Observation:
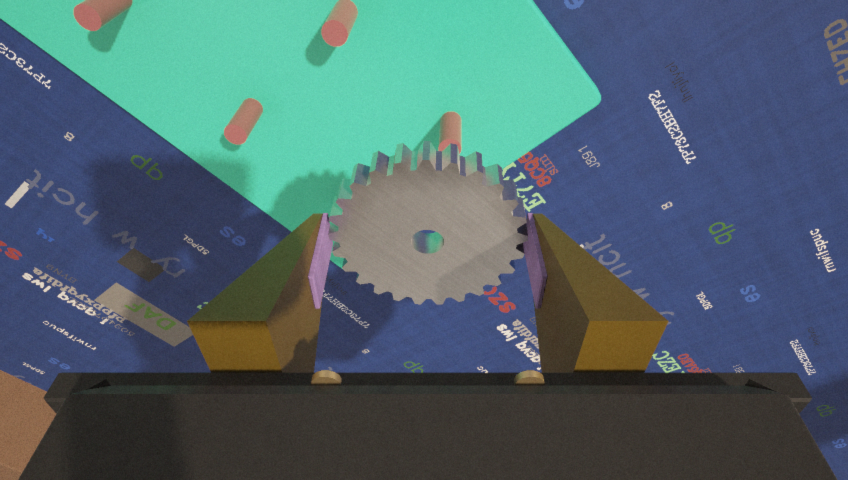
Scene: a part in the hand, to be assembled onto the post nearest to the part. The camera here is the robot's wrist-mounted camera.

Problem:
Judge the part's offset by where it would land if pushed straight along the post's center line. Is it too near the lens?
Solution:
Yes
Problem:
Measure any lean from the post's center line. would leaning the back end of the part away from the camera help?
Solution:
no
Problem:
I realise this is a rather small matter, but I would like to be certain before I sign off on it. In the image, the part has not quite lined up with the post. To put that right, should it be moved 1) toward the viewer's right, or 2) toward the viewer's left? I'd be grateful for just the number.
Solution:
1
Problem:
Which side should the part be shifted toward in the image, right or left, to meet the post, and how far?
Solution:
Right, 5.3 mm
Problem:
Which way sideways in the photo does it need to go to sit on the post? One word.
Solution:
right
